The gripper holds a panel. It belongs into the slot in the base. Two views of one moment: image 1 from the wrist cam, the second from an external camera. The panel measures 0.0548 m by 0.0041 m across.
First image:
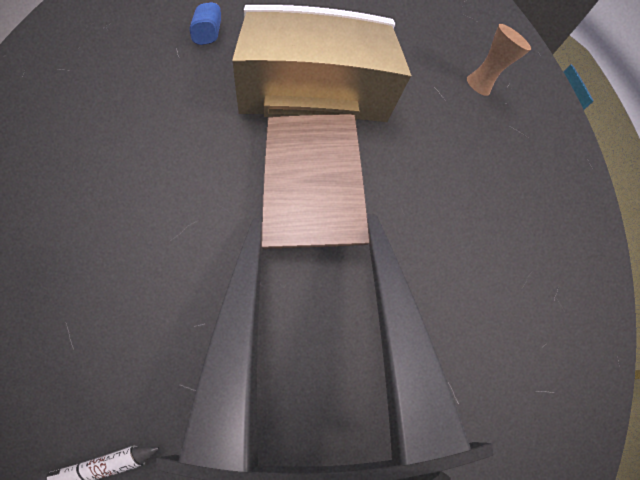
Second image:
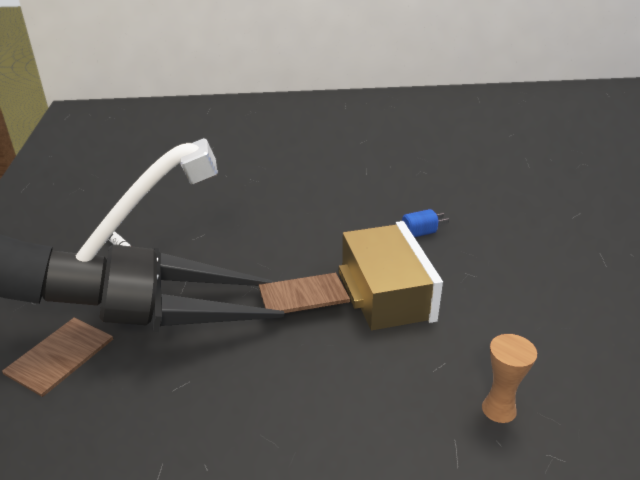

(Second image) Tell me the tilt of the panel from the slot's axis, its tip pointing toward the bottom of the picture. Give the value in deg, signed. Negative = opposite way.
0

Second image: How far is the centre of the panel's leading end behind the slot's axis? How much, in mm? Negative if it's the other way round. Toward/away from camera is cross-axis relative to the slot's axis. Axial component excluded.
0.0

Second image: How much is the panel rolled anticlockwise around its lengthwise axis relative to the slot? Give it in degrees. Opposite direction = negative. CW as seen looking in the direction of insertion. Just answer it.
8
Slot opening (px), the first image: [311, 112]
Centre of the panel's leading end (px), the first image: [311, 117]
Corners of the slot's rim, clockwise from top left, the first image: [268, 108], [354, 113], [352, 118], [268, 113]
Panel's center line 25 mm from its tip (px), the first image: [312, 148]
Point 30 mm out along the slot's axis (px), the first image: [312, 149]
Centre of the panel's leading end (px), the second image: [342, 286]
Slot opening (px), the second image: [346, 286]
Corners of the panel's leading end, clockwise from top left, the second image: [335, 272], [349, 298], [349, 302], [336, 275]
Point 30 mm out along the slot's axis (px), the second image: [318, 291]
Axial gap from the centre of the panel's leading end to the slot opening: 4.0 mm
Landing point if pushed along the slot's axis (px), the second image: [346, 286]
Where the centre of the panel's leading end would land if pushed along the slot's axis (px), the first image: [311, 112]
